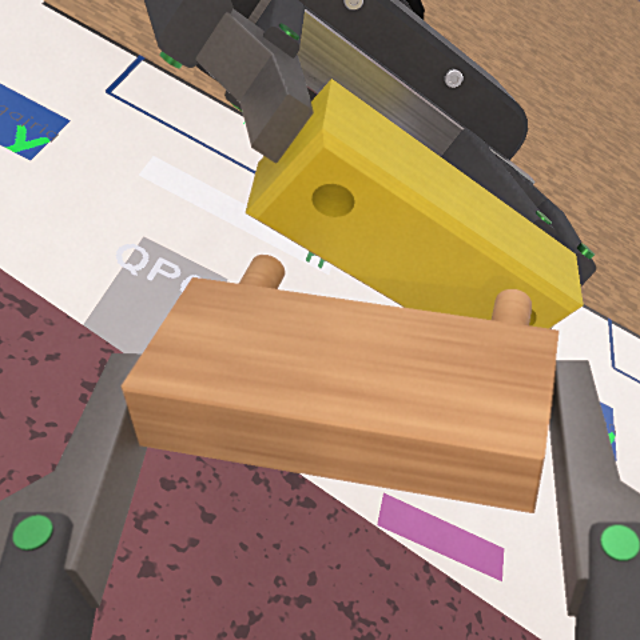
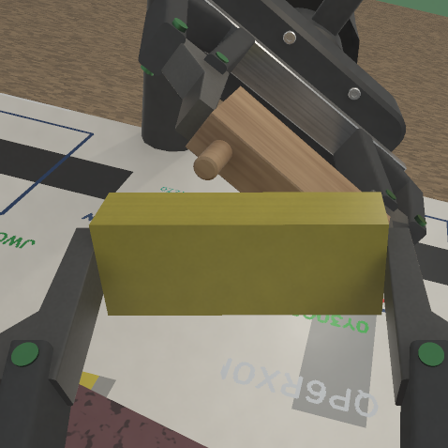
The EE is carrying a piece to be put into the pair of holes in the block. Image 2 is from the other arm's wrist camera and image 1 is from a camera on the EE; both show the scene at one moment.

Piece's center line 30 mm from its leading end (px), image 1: [343, 409]
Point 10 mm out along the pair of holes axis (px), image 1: [430, 303]
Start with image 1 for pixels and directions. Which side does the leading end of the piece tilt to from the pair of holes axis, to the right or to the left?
Right
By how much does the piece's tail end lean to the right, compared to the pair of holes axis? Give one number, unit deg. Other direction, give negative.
-10.0
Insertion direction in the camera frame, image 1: [0.02, -0.73, 0.68]
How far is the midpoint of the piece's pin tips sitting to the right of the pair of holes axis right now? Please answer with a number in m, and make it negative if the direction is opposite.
-0.0073
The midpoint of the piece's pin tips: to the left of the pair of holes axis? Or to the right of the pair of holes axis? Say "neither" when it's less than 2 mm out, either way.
Left
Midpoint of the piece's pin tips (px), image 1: [389, 283]
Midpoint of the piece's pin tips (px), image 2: [273, 226]
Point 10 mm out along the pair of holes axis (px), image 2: [249, 205]
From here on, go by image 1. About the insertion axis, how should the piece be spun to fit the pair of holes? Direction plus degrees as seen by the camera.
CW 39.7°
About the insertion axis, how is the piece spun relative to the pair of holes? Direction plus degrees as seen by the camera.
CCW 39.7°
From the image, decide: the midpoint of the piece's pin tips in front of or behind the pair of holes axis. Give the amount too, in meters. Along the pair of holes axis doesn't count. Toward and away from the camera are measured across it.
In front, 0.0006 m
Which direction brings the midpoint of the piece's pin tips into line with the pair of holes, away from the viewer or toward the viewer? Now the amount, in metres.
Away, 0.0006 m
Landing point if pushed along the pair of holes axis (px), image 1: [391, 259]
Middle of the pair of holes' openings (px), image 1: [431, 263]
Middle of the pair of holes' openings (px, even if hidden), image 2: [245, 225]
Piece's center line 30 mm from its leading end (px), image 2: [299, 177]
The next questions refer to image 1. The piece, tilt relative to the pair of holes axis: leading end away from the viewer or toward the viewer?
Away
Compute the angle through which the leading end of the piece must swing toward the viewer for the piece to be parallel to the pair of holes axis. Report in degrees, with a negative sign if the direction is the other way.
+5.7
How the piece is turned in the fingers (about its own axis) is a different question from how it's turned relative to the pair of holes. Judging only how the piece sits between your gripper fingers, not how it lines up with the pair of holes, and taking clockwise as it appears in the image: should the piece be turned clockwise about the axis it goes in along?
No
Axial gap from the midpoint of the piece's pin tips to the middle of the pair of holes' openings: 0.0062 m
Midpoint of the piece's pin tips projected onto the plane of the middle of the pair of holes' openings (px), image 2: [272, 240]
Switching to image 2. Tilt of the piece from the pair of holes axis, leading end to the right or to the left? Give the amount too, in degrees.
Left, 11.5°
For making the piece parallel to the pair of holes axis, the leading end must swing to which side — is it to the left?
No
